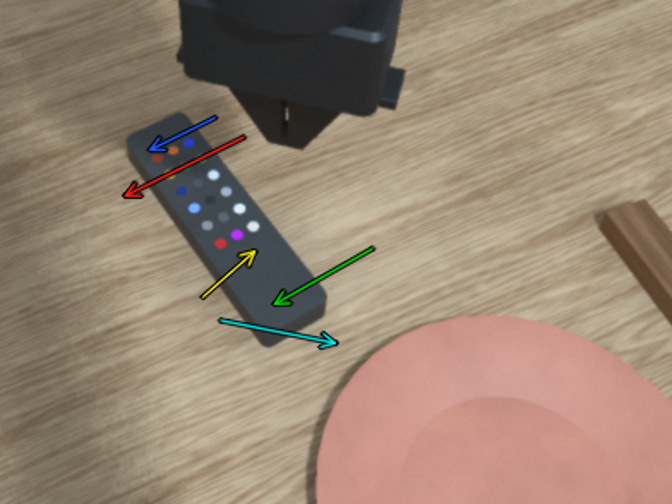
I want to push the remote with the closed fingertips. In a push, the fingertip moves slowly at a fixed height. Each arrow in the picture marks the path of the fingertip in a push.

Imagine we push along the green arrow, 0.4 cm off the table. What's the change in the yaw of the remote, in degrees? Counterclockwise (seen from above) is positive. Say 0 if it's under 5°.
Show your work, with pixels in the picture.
The push goes from [372, 248] to [274, 304].
In the picture, it goes mostly left.
The center of mass is at [220, 221].
The push's line passes below the center of mass.
Pushing left, below the center of mass, turns it clockwise.
Answer: -20
